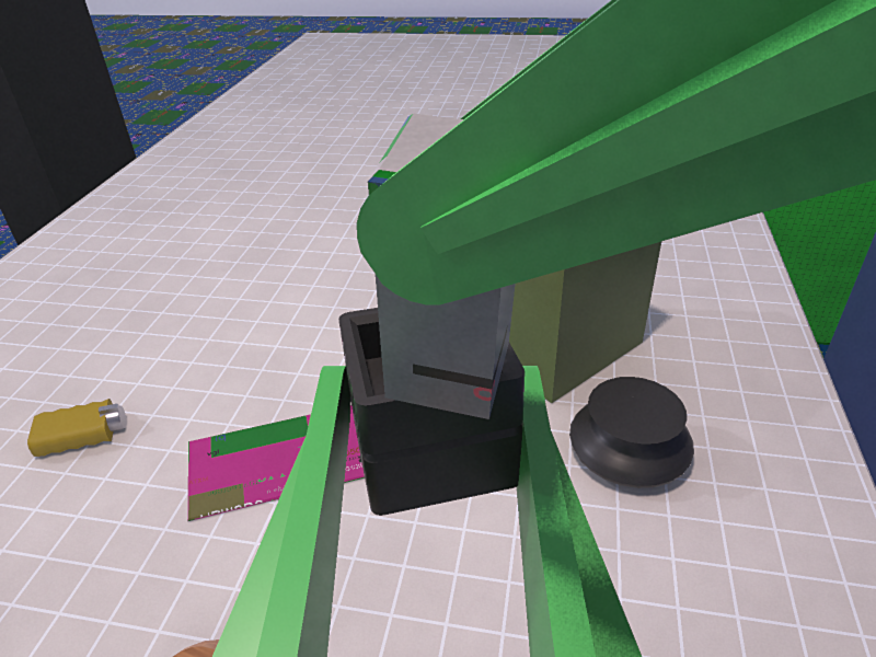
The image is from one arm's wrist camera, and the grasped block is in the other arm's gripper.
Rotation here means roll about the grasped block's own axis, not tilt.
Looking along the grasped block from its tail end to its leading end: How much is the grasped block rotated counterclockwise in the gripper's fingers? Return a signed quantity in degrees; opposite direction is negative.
8
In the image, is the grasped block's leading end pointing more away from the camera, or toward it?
Away
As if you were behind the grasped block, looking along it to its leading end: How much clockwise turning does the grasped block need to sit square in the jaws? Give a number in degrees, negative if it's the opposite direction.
8
